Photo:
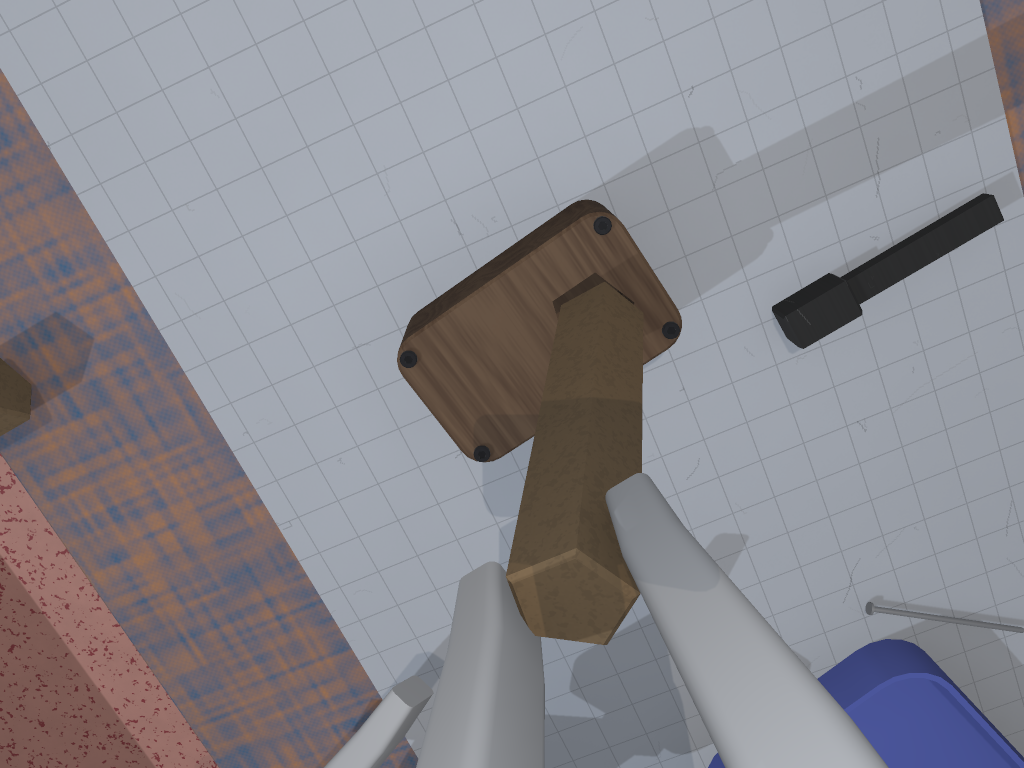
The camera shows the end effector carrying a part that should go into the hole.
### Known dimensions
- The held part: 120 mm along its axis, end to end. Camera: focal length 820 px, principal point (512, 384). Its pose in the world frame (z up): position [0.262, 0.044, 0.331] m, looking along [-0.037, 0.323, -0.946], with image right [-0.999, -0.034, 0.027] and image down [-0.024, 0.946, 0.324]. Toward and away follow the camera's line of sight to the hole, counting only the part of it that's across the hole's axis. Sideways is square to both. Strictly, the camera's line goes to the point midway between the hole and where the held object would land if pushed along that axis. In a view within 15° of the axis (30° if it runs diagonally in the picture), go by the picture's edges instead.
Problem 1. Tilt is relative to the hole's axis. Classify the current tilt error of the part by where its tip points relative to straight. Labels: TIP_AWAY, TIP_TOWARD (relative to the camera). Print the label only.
TIP_TOWARD
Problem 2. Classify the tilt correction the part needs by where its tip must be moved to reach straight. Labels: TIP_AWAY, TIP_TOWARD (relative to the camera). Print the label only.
TIP_AWAY
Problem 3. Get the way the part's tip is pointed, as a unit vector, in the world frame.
[-0.16, -0.22, -0.96]
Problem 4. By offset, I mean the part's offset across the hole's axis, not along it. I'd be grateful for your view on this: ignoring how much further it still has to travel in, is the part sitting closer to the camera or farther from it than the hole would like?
farther
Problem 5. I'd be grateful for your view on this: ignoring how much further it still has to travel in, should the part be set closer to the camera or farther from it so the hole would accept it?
closer
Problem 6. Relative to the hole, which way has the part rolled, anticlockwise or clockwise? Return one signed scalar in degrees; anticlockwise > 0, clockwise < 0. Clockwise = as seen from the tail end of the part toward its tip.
-1.4
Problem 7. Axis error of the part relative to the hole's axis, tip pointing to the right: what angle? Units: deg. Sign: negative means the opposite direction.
+14.2
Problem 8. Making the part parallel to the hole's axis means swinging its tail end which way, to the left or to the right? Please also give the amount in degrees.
14.2° right
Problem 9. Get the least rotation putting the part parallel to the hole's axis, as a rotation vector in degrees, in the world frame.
[13, -9, 0]
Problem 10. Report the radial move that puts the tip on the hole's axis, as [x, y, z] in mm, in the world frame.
[2.0, 0.0, 0.0]
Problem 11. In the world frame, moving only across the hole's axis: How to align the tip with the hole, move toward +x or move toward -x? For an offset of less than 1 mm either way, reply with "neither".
+x
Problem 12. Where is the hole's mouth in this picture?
(592, 315)
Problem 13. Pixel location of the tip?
(601, 319)
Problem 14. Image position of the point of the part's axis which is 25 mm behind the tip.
(596, 358)
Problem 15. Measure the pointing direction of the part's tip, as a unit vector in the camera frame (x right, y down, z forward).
[0.14, -0.52, 0.85]
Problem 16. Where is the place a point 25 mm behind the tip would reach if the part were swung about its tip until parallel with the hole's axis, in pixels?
(612, 341)
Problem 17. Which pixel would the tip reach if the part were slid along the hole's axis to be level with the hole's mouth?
(599, 315)
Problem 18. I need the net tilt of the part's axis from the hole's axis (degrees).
15.6
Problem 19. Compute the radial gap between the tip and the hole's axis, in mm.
2.0
